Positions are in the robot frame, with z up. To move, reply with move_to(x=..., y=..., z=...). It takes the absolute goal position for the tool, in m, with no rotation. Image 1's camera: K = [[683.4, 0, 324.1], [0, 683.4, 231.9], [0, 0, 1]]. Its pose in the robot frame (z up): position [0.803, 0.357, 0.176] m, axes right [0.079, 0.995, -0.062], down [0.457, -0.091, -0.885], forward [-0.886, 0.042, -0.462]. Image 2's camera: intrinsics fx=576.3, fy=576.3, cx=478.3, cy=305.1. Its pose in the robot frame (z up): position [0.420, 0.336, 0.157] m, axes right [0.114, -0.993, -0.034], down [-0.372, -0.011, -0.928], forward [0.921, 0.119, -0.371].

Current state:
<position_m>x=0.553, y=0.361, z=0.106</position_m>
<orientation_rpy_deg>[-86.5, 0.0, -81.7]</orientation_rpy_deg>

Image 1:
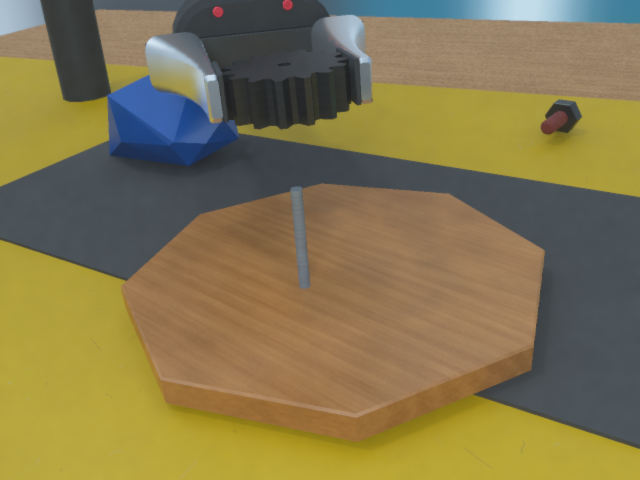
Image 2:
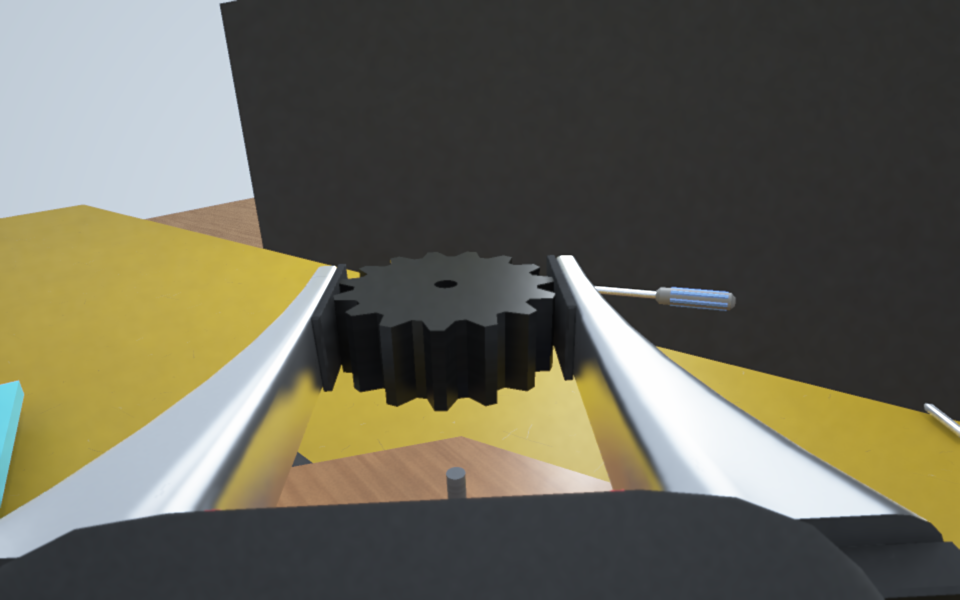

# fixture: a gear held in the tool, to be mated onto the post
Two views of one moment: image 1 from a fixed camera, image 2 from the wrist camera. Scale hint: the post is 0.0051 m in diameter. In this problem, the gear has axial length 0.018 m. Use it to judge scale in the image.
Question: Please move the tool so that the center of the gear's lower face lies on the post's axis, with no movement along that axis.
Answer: move_to(x=0.553, y=0.361, z=0.106)
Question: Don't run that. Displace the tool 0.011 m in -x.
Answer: move_to(x=0.542, y=0.361, z=0.106)
